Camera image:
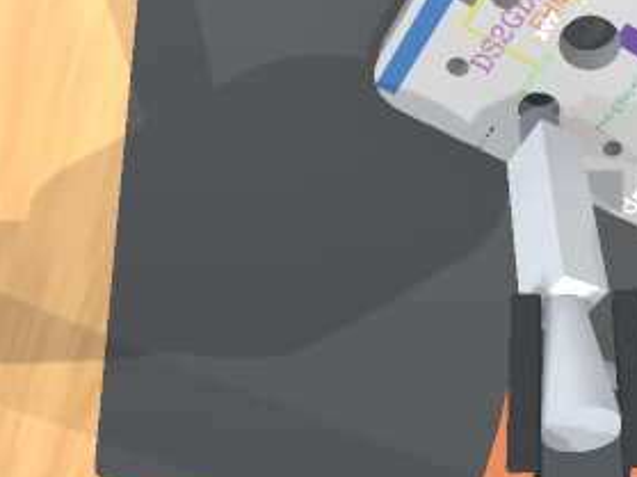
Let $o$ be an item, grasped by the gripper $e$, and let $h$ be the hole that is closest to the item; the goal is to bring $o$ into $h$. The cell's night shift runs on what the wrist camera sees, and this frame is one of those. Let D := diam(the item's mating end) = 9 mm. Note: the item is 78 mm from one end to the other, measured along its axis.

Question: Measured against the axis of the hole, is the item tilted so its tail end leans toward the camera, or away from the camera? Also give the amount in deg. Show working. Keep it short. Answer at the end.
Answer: Leading end at [539, 122]
50 mm back along its center line: [563, 294]
If it were straight, that would be at [536, 291]
The difference has a component of 3.6 px away from the camera
At about 3.73 px/mm, that's 3.6 / 3.73 = 1.0 mm
Its tail end leans asin(1.0 / 50) = 1° that way, so its leading end points toward the camera
So: away, 1°

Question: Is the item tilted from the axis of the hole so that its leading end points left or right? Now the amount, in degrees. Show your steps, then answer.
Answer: Leading end at [539, 122]
50 mm back along its center line: [563, 294]
If it were straight, that would be at [536, 291]
The difference has a component of 26.9 px right
At about 5.6 px/mm, that's 26.9 / 5.6 = 4.8 mm
Its tail end leans asin(4.8 / 50) = 6° that way, so its leading end points left
So: left, 6°

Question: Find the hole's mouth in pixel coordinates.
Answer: [539, 109]

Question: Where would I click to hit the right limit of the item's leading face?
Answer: [558, 122]

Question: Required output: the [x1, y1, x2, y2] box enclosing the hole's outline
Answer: [518, 92, 559, 126]

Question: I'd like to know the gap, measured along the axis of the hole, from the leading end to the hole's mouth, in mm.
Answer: 2.3 mm

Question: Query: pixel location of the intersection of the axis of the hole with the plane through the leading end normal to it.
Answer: [538, 116]

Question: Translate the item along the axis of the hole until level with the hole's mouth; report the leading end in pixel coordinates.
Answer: [539, 116]
